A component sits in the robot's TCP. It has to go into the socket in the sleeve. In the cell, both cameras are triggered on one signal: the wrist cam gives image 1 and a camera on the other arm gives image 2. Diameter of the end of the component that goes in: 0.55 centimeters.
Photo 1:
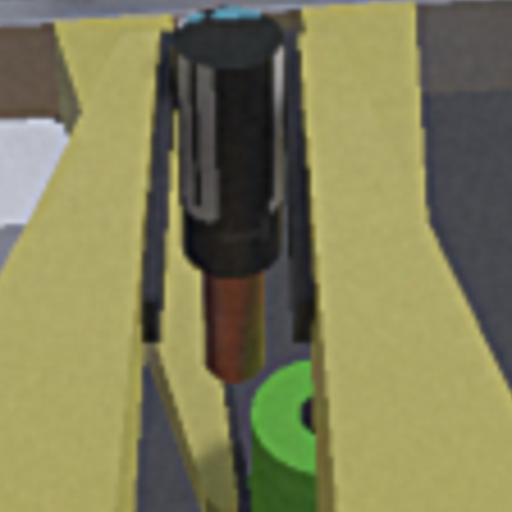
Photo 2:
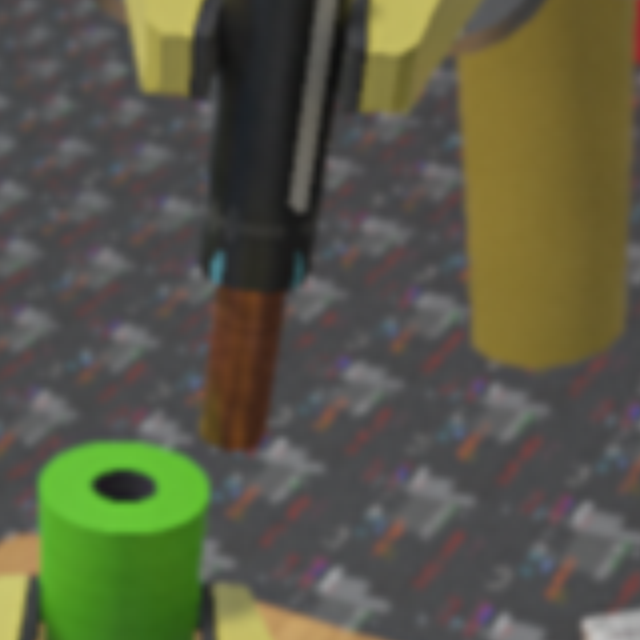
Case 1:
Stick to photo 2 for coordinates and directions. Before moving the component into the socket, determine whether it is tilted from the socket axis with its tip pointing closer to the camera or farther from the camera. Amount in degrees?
1° closer
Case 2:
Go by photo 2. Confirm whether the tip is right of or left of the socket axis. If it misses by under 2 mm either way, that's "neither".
Right
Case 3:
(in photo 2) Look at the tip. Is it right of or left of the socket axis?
Right
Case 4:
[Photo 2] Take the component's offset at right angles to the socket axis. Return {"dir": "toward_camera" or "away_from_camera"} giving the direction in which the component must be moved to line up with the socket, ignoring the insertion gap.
{"dir": "away_from_camera"}
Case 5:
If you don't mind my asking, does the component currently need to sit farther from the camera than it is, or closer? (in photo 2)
farther
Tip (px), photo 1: (234, 362)
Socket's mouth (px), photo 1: (330, 414)
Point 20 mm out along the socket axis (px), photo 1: (341, 249)
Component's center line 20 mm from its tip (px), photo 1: (231, 189)
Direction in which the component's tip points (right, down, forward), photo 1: [0.01, 0.79, 0.62]
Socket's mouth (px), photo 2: (124, 485)
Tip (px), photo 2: (233, 436)
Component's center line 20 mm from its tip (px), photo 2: (263, 187)
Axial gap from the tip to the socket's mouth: 0.61 cm
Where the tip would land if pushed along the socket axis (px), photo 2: (226, 500)
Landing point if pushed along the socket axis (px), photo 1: (234, 409)
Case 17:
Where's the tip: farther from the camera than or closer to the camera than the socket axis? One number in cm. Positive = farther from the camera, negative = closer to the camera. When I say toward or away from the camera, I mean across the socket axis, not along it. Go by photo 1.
0.01
